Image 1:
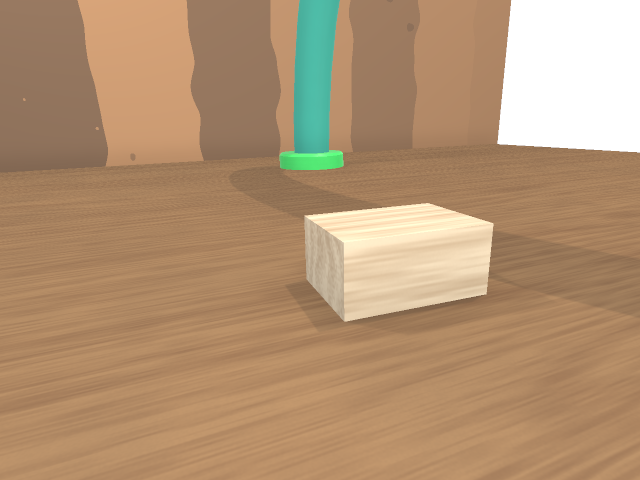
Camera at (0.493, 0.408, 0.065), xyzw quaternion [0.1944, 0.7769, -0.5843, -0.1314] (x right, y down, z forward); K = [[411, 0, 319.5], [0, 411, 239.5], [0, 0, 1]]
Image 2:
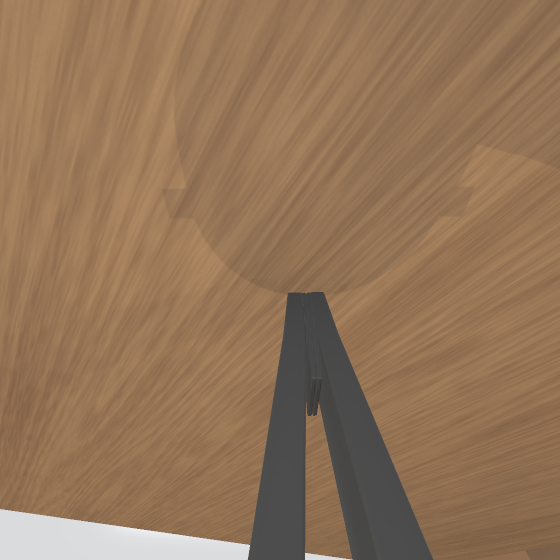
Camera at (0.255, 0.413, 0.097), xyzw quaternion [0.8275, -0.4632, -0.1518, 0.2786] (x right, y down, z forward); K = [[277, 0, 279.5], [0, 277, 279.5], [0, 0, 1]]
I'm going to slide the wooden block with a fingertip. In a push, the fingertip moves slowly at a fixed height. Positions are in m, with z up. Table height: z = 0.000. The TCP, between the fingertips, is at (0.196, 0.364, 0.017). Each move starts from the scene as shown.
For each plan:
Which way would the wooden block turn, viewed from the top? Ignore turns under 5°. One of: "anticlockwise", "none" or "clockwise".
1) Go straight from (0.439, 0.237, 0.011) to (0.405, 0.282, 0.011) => anticlockwise
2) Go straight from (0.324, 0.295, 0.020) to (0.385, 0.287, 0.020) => none
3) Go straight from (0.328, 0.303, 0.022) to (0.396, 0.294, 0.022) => clockwise
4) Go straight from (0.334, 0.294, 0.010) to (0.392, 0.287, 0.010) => none
